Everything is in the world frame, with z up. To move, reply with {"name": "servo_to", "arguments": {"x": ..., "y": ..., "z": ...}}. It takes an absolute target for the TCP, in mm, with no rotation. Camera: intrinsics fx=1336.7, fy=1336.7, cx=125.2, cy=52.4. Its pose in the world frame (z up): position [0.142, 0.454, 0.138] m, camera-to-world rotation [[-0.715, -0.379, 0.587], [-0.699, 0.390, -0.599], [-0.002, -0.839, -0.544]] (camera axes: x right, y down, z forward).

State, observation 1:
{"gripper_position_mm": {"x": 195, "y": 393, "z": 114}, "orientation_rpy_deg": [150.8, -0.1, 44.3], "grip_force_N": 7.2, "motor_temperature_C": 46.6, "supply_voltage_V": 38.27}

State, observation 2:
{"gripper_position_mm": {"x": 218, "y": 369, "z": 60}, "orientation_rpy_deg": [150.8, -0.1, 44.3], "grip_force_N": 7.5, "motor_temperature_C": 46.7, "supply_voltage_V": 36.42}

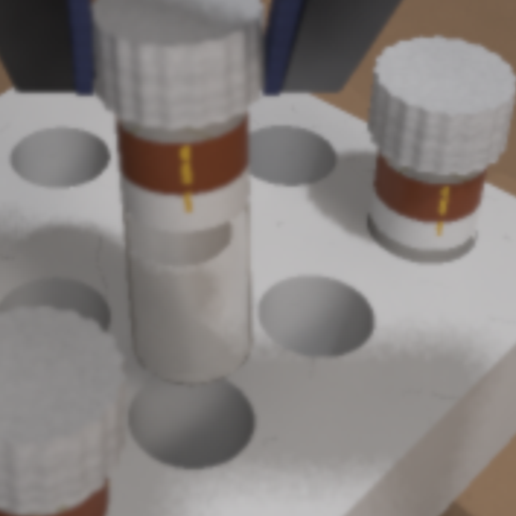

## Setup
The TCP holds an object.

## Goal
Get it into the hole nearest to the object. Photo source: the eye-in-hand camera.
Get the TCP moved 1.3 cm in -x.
{"name": "servo_to", "arguments": {"x": 205, "y": 369, "z": 60}}
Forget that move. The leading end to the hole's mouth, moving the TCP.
{"name": "servo_to", "arguments": {"x": 214, "y": 374, "z": 56}}
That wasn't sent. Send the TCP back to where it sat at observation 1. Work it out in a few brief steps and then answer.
Now at {"x": 218, "y": 369, "z": 60}
Move by {"x": -23, "y": 24, "z": 54}
x: 218 - 23 = 195
y: 369 + 24 = 393
z: 60 + 54 = 114
Answer: {"name": "servo_to", "arguments": {"x": 195, "y": 393, "z": 114}}
